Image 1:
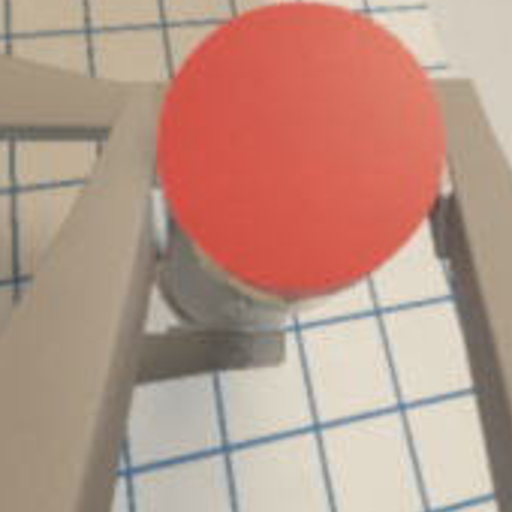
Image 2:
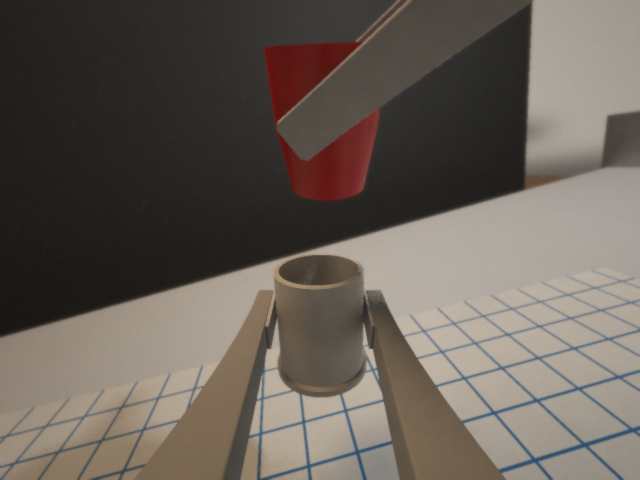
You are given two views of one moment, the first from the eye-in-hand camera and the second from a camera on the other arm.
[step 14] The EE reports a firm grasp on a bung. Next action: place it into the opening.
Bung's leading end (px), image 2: (327, 185)
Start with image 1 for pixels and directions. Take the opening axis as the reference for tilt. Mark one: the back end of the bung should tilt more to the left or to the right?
right
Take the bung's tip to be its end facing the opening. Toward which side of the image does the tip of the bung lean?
Right
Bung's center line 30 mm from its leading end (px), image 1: (301, 152)
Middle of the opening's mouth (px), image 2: (318, 268)
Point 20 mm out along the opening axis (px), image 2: (316, 216)
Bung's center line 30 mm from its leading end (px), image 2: (325, 82)
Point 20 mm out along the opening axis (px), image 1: (312, 190)
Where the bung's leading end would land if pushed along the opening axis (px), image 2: (330, 273)
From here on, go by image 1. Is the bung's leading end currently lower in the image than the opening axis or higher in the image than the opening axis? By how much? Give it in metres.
Lower, 0.0044 m
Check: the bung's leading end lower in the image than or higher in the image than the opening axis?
Lower
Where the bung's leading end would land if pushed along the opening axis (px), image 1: (254, 237)
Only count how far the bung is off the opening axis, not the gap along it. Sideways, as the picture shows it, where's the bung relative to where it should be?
Too far left
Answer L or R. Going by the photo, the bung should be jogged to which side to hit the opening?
R
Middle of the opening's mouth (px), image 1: (281, 213)
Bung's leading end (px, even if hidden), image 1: (301, 202)
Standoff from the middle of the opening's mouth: 0.0313 m
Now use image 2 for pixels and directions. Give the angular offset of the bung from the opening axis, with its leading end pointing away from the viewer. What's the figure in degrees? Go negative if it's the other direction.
16
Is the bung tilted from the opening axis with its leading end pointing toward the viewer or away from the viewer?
Away
